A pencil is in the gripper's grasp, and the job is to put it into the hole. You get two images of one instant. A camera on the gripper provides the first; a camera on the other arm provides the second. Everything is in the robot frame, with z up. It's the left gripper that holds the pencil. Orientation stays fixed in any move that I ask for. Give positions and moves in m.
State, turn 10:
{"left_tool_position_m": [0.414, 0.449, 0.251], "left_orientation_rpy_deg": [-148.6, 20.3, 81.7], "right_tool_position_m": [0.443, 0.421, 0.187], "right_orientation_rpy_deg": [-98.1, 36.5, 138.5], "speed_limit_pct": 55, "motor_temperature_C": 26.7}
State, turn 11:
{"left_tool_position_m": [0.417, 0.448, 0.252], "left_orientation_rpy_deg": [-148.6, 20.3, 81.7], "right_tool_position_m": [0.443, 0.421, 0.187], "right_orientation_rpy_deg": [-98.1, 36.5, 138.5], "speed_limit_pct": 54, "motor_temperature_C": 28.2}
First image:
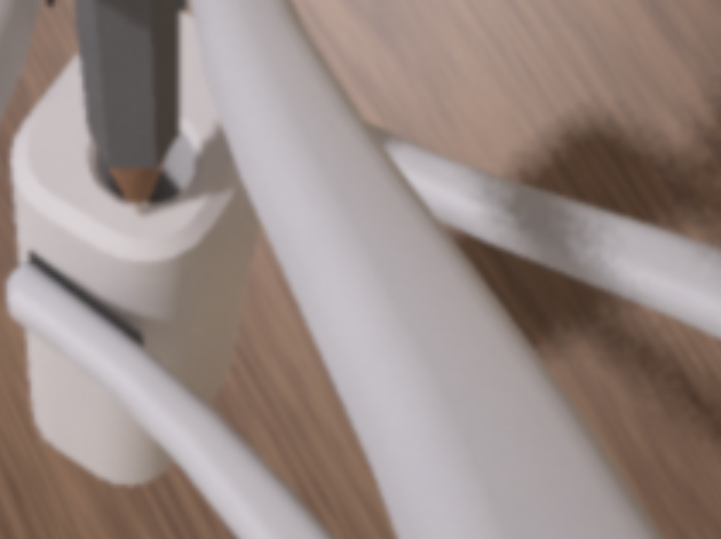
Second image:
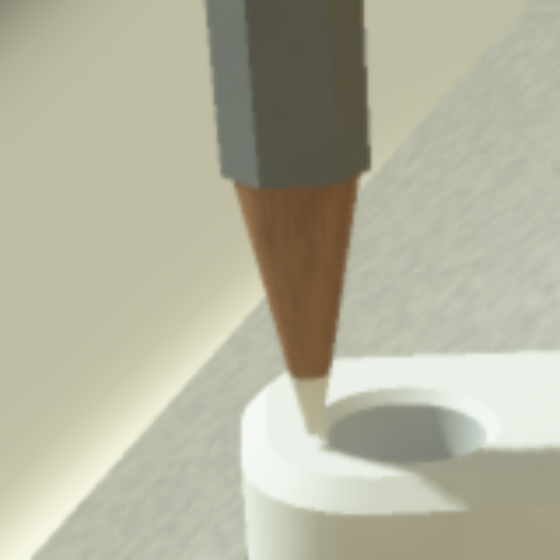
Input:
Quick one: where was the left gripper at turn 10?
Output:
[0.414, 0.449, 0.251]

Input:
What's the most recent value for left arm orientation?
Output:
[-148.6, 20.3, 81.7]

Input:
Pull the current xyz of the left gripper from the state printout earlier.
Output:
[0.417, 0.448, 0.252]
